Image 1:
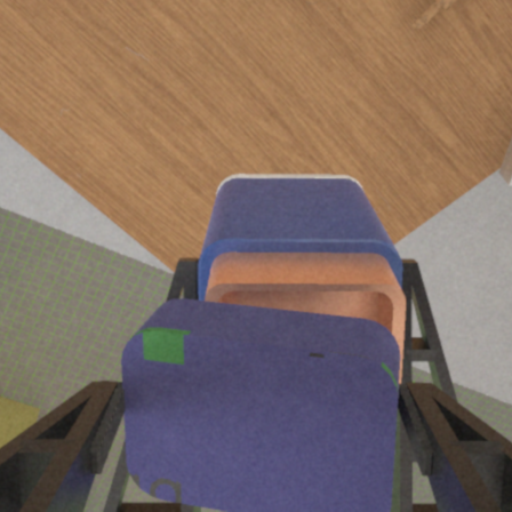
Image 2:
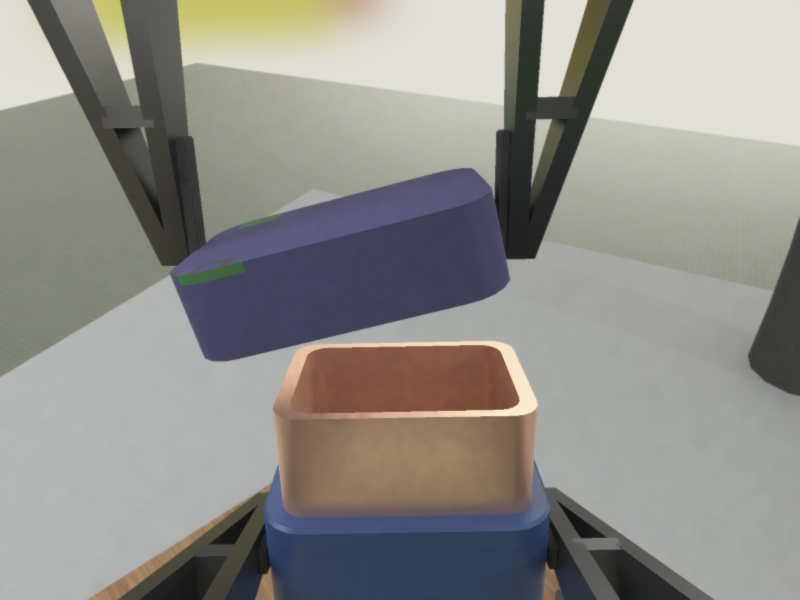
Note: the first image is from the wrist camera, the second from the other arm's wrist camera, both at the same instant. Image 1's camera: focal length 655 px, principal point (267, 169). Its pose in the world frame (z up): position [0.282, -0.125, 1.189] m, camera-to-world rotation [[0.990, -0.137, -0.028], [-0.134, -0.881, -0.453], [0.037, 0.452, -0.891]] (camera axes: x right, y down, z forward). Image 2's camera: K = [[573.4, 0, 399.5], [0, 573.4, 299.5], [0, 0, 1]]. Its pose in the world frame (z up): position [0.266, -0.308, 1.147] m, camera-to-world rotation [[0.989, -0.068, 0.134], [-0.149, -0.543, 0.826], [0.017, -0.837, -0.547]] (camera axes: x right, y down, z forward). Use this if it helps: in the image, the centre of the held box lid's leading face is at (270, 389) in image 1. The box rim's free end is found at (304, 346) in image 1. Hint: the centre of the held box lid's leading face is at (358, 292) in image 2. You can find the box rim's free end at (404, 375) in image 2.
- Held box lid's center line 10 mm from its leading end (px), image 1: (258, 418)
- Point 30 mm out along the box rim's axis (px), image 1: (314, 427)
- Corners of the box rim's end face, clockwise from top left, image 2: (298, 344), (509, 340), (543, 415), (267, 420)
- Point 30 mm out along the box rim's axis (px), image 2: (401, 215)
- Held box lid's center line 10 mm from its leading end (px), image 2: (342, 238)
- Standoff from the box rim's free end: 16.5 mm
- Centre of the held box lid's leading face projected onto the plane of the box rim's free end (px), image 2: (362, 377)
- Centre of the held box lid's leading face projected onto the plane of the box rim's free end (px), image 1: (269, 348)
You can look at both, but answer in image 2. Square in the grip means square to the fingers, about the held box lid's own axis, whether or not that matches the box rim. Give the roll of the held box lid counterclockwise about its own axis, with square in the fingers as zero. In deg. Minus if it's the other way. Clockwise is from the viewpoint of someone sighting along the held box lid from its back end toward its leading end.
0
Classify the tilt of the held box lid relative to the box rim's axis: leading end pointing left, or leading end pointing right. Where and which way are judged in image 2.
Right
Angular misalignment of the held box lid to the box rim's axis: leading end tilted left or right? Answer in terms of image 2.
Right
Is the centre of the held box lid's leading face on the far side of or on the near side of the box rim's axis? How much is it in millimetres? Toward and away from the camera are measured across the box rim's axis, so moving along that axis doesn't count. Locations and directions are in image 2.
Near side, 0.3 mm
